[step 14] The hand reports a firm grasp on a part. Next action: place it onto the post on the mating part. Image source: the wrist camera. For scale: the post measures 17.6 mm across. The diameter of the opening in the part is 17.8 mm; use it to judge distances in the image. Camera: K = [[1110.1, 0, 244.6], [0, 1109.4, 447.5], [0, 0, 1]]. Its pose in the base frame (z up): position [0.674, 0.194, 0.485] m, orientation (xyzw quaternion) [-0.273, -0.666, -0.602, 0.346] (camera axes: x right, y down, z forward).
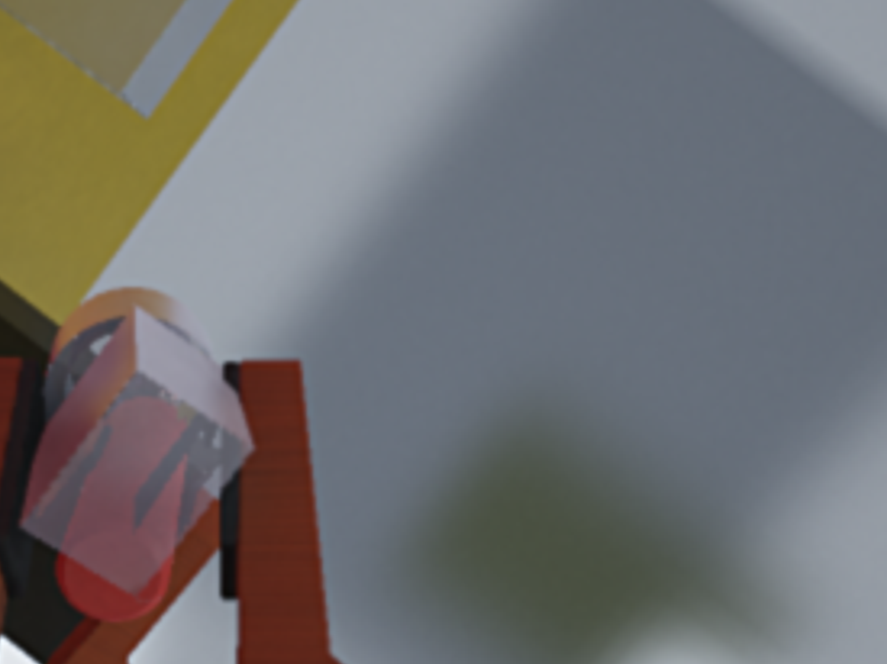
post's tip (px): x=112, y=576
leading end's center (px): x=133, y=365
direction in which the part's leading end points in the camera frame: [-0.10, -0.35, 0.93]
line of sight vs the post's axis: 29°
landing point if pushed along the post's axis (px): x=133, y=363
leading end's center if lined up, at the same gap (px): x=111, y=580

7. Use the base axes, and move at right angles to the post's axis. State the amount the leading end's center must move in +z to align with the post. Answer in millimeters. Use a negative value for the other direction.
15

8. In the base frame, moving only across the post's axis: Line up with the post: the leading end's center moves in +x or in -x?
+x

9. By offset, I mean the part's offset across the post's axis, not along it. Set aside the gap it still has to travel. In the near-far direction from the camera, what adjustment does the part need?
Move it farther from the camera.

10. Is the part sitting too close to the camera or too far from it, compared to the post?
Too close

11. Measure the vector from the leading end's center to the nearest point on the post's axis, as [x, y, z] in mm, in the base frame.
[26.0, 16.5, 15.4]

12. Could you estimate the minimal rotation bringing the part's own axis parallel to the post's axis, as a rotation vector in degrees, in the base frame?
[4, 3, 4]
